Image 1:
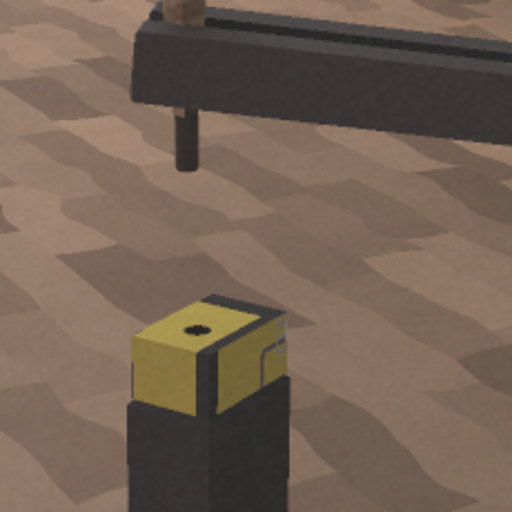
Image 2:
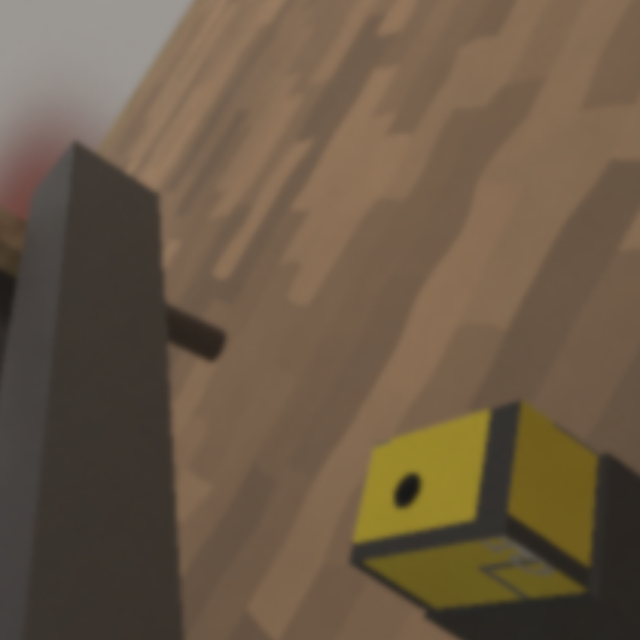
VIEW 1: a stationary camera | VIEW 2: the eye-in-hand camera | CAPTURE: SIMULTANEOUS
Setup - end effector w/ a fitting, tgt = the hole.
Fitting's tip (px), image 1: [187, 167]
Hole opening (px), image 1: [197, 330]
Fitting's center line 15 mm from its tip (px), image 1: [185, 81]
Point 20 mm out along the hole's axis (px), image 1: [197, 214]
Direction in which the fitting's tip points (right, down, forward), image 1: [-0.05, 0.92, 0.40]
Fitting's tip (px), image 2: [218, 347]
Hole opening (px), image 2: [407, 490]
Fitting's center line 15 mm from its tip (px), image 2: [95, 287]
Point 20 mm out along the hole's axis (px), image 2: [268, 399]
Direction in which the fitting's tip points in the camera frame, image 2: [0.88, 0.45, 0.14]
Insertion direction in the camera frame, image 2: [0.81, 0.56, 0.20]
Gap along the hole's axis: 27.6 mm
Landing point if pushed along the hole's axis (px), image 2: [409, 474]
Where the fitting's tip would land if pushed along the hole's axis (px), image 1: [187, 328]
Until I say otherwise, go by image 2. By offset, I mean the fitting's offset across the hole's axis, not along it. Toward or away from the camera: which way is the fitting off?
Away from the camera
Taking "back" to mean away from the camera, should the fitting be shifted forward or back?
forward
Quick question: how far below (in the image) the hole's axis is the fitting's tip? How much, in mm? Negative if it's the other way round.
-1.7
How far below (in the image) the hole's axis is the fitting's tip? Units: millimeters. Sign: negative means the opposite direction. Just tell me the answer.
-1.7
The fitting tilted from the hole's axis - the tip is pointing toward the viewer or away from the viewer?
Toward
